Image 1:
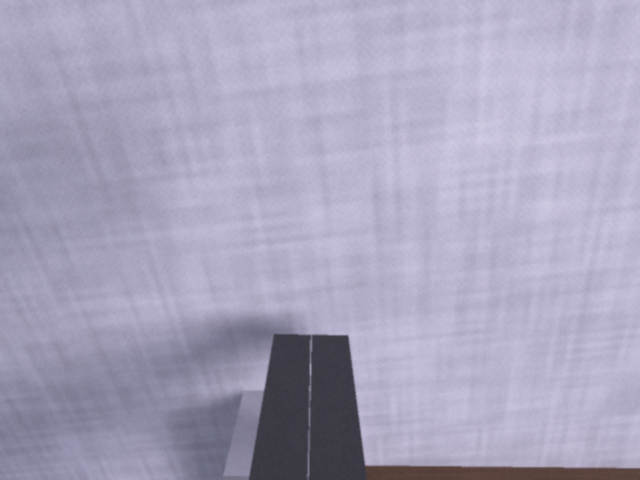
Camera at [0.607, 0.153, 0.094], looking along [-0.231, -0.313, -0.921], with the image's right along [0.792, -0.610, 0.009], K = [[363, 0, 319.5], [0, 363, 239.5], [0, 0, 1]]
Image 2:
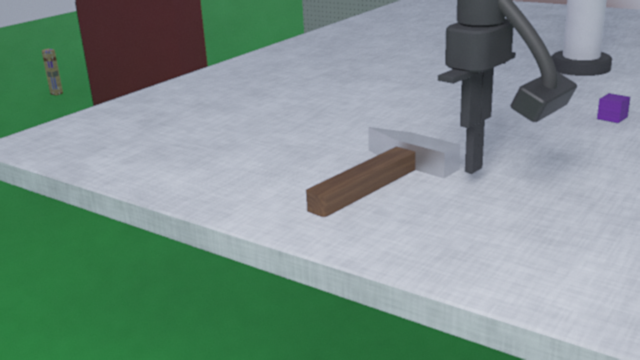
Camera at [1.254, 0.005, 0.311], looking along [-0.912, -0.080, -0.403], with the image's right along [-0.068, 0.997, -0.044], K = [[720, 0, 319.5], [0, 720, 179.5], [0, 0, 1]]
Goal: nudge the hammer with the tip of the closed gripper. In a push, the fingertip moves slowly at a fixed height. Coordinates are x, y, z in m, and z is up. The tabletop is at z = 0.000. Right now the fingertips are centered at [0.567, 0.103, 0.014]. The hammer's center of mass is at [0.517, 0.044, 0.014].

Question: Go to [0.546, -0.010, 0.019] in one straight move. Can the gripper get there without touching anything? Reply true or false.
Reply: false
